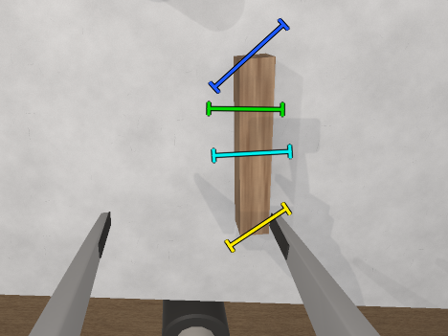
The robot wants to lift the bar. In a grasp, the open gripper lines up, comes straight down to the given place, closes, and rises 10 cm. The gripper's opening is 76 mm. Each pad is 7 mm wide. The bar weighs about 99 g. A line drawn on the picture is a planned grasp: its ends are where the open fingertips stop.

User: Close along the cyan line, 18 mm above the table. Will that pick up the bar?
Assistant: Yes
